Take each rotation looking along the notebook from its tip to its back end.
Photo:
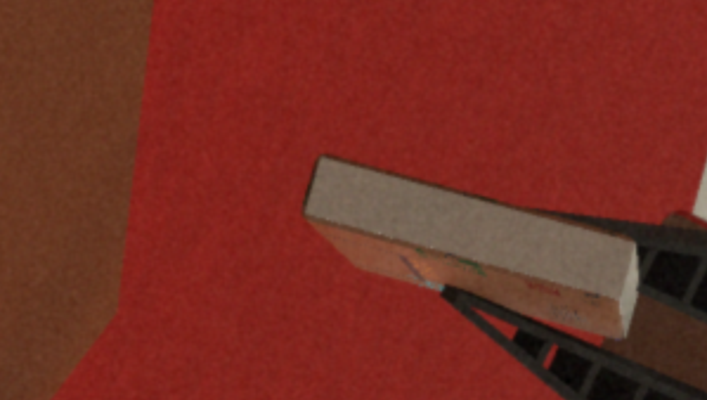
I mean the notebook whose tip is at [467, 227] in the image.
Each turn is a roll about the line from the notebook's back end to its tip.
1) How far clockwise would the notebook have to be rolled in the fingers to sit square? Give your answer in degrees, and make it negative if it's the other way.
11
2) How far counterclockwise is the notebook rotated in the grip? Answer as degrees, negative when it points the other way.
11
